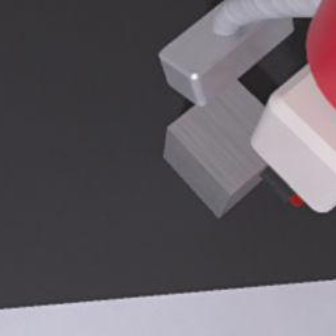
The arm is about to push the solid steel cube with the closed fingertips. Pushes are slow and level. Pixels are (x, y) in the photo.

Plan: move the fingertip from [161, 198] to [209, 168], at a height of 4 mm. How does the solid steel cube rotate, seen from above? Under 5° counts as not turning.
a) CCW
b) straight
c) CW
b
